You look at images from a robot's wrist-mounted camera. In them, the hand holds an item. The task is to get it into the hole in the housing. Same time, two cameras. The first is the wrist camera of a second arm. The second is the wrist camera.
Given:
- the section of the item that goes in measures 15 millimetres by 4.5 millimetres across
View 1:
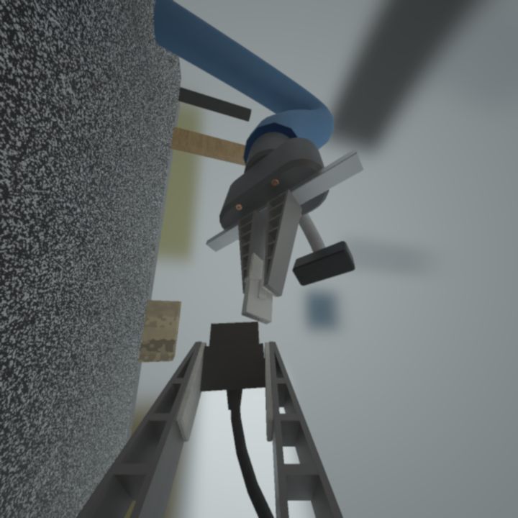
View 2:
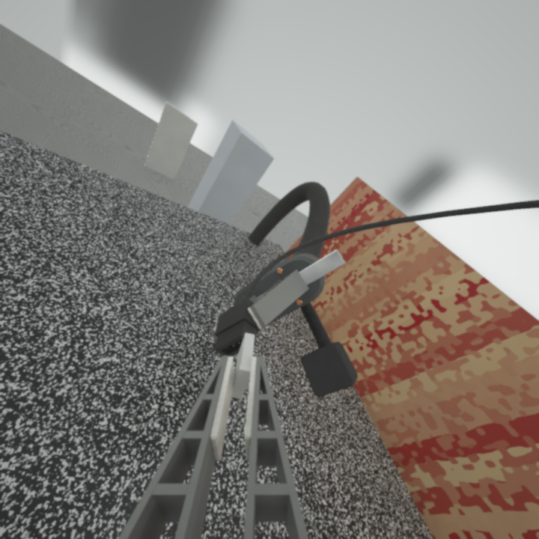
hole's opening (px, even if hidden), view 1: (235, 325)
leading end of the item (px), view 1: (256, 318)
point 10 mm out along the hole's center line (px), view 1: (235, 304)
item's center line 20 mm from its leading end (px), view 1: (259, 283)
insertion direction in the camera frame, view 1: [0.05, 0.83, -0.56]
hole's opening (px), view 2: (234, 347)
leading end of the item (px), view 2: (246, 344)
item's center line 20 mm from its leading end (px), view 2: (240, 384)
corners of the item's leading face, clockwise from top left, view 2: (245, 332), (254, 334), (246, 356), (237, 354)
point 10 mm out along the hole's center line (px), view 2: (230, 366)
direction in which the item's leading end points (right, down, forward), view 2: [0.00, -0.41, 0.91]
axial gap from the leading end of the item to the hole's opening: 3.0 mm
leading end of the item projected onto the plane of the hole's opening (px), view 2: (246, 339)
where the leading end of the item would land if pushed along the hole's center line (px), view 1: (257, 325)
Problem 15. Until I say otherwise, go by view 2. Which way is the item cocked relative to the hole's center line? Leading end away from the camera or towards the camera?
away
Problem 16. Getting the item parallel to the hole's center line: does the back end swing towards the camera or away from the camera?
away
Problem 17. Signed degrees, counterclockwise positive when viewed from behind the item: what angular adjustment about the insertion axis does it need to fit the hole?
-34
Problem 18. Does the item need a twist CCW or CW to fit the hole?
It needs a 34° twist CW.
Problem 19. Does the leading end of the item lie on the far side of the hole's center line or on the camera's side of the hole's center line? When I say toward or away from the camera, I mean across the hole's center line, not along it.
camera's side
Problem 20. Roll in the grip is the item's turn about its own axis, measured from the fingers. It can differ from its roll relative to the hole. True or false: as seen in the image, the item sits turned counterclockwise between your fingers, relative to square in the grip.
False
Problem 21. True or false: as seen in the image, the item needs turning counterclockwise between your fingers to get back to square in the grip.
True
